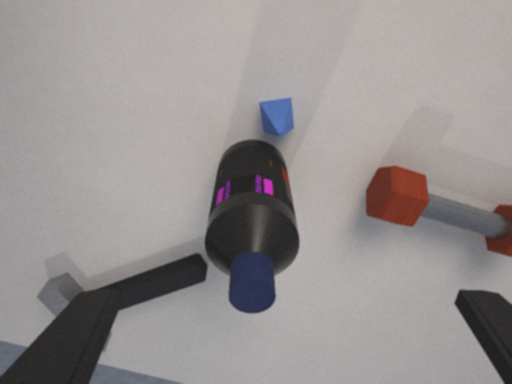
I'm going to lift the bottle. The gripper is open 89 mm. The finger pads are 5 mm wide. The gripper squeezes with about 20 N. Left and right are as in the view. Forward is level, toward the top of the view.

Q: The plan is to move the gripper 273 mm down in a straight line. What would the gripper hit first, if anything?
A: The table
